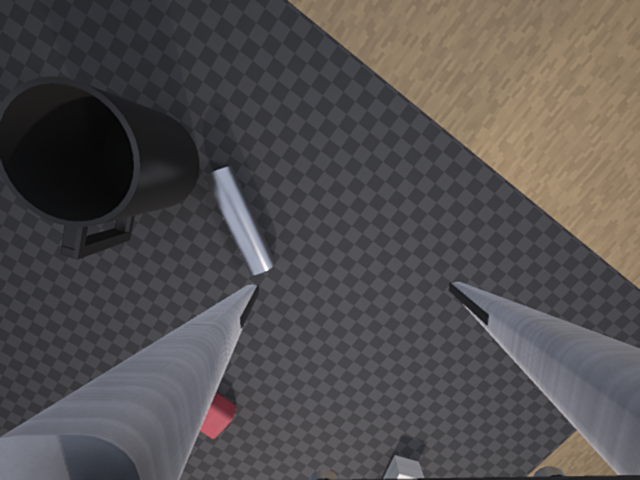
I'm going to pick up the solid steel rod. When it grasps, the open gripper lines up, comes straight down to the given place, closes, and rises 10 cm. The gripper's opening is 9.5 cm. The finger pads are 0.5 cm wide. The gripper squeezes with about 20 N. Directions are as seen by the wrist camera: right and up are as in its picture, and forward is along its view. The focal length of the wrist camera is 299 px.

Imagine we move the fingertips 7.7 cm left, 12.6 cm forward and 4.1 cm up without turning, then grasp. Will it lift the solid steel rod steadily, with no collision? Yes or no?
Yes

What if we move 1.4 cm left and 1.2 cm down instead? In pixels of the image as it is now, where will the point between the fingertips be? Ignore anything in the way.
(325, 311)

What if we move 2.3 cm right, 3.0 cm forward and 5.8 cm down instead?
(386, 377)

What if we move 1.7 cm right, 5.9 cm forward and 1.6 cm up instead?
(368, 250)

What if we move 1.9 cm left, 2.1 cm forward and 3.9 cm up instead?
(316, 213)
